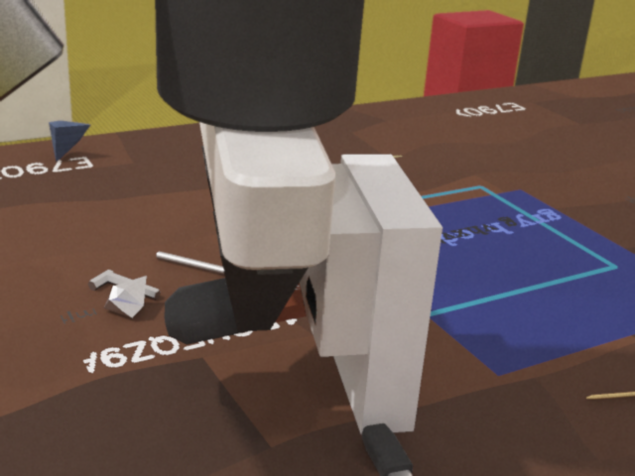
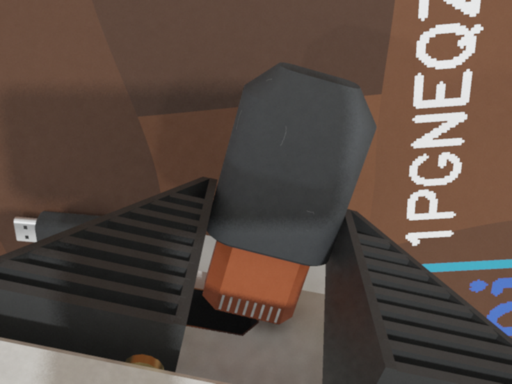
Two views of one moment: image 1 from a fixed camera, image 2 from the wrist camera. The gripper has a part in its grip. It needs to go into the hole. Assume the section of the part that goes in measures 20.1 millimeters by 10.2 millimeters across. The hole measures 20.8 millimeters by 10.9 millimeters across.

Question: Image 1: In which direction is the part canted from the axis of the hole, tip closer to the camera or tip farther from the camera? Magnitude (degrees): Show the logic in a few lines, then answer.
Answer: If it were straight, the part would be seen about 80° from end-on
It's seen about 89° from end-on
Its rear end leans 89 - 80 = 9° farther from the camera, so its tip points closer to the camera
Answer: Closer, 9°
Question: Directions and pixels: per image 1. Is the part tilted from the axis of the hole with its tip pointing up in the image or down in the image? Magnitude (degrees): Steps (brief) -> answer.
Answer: Tip at x=301, y=290
50 mm back along its center line: x=171, y=317
If it were straight, that would be at x=167, y=295
The difference has a component of 22.3 px down in the image
At about 2.68 px/mm, that's 22.3 / 2.68 = 8.3 mm
Its rear end leans asin(8.3 / 50) = 10° that way, so its tip points up in the image
Answer: Up, 10°
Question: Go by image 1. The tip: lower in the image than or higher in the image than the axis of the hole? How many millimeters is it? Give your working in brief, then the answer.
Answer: Tip at x=301, y=290, hole at x=311, y=298
Gap along the axis ≈ 2.6 mm
Pushed straight in, it lands at x=307, y=290
Its miss has a component of 8.1 px up in the image
Scale that way ≈ 2.66 px/mm
Offset = 8.1 / 2.66 = 3.0 mm
Answer: Higher, 3.0 mm
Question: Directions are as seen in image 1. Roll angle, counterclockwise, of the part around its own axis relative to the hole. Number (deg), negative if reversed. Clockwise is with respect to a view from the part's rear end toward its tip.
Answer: -2
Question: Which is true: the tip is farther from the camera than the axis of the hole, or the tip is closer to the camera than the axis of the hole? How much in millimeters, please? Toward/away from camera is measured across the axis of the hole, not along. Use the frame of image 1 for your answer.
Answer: Farther, 7.0 mm
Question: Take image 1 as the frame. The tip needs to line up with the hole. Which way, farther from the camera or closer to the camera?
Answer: Closer
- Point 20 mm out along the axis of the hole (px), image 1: x=258, y=300
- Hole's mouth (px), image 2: x=210, y=310
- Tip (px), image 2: x=247, y=304
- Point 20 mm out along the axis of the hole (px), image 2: x=228, y=240
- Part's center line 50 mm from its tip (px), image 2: x=316, y=84
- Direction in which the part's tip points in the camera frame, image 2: [-0.27, 0.90, 0.35]
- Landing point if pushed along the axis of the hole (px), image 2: x=244, y=312
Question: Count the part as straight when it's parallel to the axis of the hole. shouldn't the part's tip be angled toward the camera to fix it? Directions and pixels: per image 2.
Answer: no
